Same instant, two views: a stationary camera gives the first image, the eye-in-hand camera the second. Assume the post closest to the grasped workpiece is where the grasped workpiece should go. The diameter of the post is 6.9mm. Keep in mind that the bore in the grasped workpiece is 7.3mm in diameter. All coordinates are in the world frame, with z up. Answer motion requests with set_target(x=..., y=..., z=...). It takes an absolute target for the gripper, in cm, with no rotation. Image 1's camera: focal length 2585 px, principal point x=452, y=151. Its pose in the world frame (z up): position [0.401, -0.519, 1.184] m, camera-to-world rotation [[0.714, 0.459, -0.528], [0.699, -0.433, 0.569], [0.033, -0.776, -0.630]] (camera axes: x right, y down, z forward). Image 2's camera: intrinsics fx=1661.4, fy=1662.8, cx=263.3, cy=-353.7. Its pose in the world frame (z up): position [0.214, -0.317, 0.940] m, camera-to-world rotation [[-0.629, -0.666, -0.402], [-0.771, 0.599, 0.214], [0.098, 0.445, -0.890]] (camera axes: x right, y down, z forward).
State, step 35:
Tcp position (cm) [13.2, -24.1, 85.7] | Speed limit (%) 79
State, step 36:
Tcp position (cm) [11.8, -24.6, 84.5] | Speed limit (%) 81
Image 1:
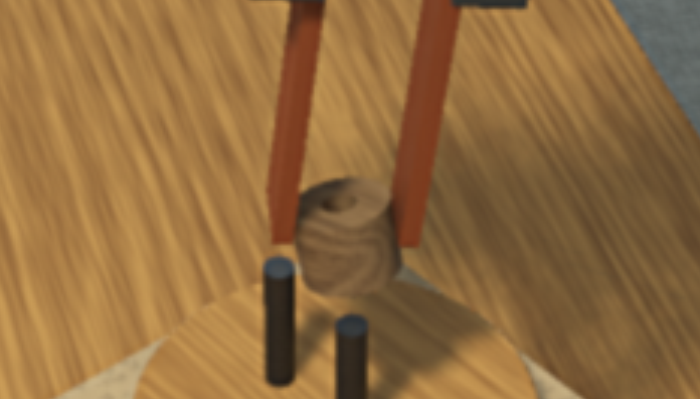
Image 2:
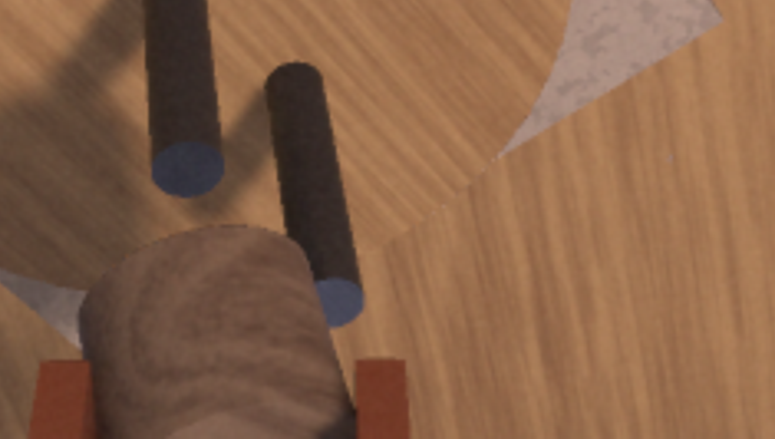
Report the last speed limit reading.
81%
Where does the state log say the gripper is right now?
[11.8, -24.6, 84.5]
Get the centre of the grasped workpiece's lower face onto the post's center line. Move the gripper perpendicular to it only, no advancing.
set_target(x=12.0, y=-24.8, z=84.5)
